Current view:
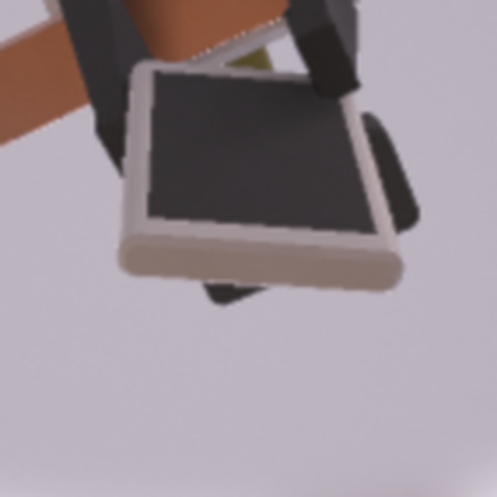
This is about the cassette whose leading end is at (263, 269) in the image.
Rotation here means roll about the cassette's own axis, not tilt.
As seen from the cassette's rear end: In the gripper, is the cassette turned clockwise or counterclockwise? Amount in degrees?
30.6° counterclockwise
